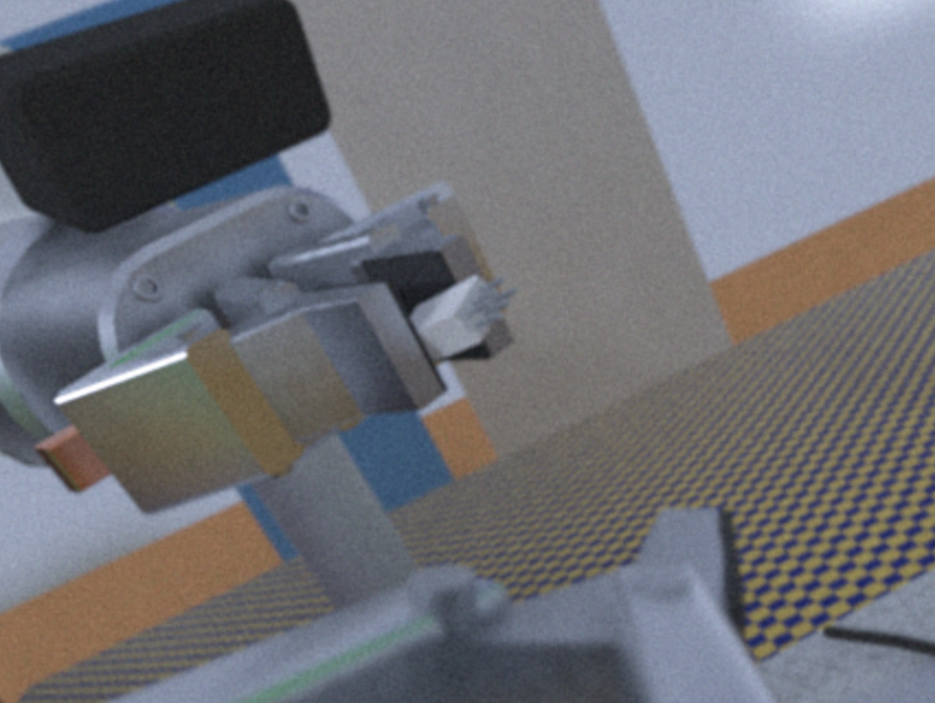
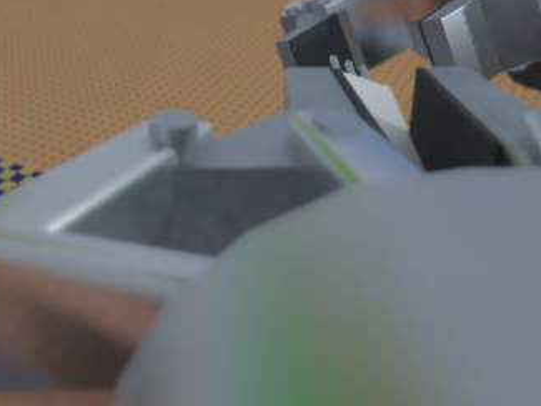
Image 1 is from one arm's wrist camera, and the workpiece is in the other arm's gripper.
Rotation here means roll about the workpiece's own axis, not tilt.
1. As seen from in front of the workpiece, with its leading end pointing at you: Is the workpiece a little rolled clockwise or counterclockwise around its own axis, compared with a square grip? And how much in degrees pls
counterclockwise, 20°

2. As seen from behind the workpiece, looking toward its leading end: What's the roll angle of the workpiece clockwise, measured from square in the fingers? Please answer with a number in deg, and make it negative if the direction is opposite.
20

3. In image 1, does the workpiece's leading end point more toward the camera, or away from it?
toward

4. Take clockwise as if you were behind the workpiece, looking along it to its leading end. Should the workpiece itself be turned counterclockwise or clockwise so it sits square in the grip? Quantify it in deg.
counterclockwise, 20°
